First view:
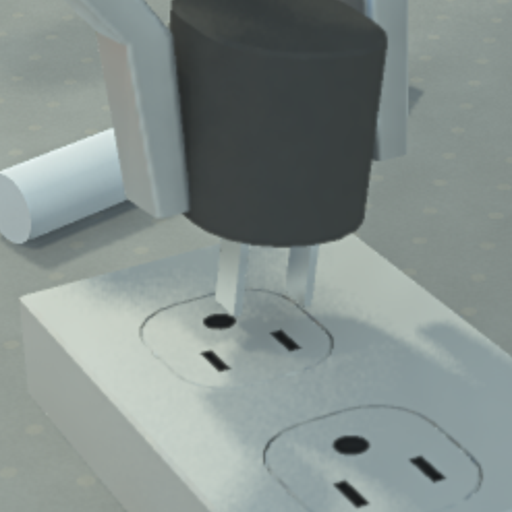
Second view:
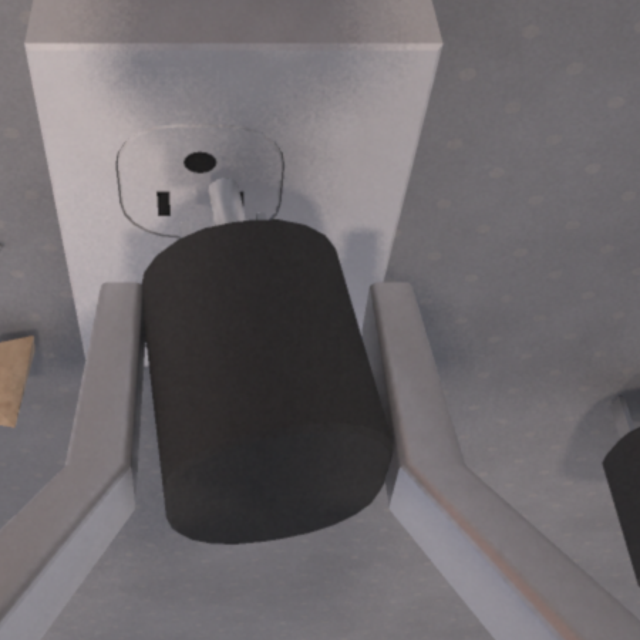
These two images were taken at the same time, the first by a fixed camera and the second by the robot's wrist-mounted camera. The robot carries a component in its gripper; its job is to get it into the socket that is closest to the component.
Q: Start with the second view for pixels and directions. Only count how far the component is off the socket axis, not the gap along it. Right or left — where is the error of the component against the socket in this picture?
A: Right
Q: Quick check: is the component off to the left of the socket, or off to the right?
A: It's off to the right.
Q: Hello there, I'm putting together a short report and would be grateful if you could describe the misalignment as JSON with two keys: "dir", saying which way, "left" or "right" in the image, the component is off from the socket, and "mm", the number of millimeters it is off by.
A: {"dir": "right", "mm": 3.6}
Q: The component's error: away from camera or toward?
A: Toward the camera.
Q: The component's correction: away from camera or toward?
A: Away from the camera.
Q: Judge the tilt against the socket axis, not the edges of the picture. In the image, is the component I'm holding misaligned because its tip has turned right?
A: No
